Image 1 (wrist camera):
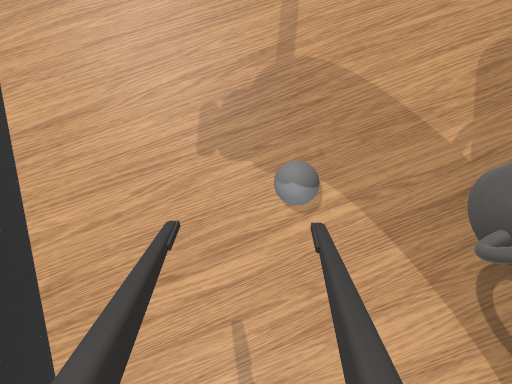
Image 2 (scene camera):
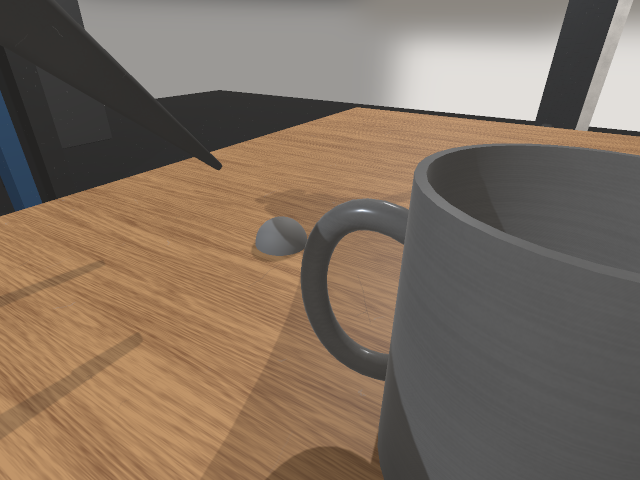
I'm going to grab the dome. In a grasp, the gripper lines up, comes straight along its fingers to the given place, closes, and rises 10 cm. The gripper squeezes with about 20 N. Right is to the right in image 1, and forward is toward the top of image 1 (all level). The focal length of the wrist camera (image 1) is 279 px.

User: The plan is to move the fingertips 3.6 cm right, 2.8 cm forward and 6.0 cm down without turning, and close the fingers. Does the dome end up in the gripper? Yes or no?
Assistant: No

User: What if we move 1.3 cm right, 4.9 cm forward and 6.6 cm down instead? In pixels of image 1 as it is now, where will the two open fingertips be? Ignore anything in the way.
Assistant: (220, 175) and (310, 176)

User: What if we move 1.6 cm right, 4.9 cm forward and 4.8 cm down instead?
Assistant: (220, 168) and (317, 169)

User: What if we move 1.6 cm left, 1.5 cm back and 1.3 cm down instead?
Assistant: (158, 248) and (282, 250)

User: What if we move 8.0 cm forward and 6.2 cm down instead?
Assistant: (205, 140) and (294, 140)
